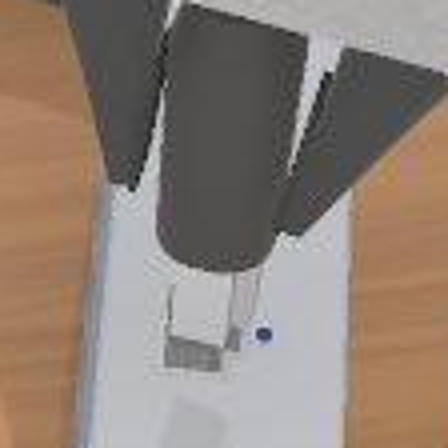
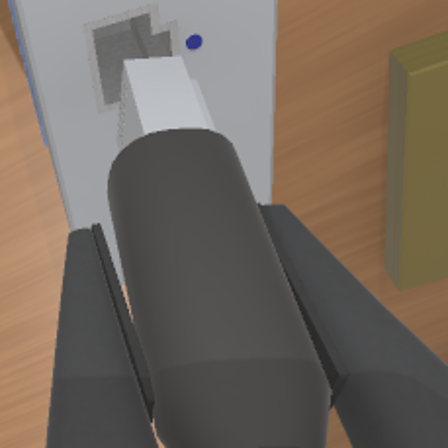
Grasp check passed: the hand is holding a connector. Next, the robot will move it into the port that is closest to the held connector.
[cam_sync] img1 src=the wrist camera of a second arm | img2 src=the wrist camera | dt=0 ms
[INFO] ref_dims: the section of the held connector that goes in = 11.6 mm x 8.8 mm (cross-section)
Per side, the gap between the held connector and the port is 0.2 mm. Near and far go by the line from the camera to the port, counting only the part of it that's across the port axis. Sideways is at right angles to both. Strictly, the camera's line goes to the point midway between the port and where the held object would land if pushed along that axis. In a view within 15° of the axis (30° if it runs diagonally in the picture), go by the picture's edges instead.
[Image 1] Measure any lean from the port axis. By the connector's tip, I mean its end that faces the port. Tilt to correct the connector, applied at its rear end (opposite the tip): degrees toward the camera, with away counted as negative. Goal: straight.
3°

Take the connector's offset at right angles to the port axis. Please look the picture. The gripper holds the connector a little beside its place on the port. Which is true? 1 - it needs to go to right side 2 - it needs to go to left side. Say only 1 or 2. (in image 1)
2

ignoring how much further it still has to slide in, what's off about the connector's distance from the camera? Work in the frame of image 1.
it's too close

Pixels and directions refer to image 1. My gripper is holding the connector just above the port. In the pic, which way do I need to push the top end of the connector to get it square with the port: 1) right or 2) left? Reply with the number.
1

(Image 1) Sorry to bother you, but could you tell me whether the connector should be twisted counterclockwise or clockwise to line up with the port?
Counterclockwise

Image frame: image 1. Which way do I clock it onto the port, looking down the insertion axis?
Counterclockwise
